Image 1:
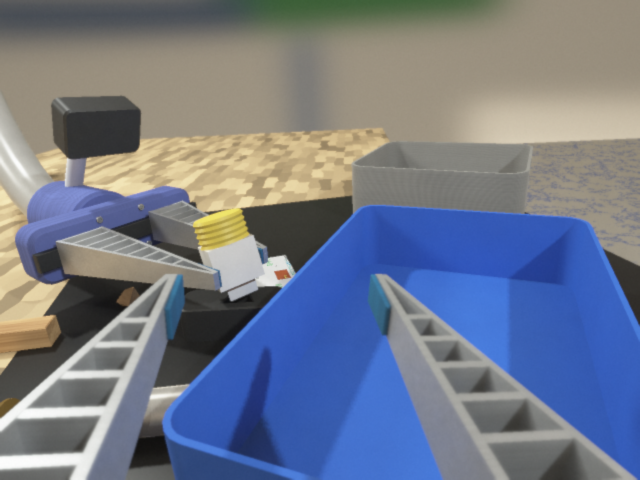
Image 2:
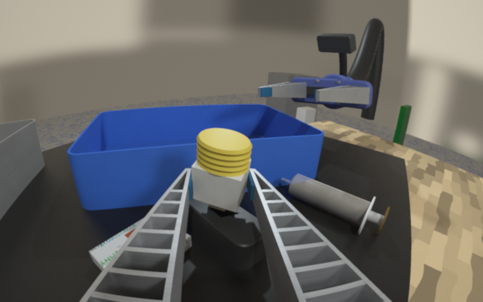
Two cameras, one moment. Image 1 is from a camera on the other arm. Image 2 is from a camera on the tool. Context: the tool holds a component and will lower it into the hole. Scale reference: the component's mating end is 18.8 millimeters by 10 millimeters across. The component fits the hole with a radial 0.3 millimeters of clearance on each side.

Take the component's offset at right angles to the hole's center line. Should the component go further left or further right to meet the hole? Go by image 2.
right

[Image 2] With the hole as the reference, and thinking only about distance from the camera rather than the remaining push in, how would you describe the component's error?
Further from the camera than the target

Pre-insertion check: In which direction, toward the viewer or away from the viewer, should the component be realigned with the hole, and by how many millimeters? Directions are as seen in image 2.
Toward the viewer, 2.1 mm

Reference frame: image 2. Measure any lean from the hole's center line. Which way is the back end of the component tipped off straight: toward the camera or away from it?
The back end is tipped toward the camera.

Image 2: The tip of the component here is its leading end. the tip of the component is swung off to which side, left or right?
left

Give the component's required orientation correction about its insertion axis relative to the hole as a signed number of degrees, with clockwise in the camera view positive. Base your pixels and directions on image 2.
31°

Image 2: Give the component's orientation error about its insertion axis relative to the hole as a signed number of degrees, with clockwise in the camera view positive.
-31°
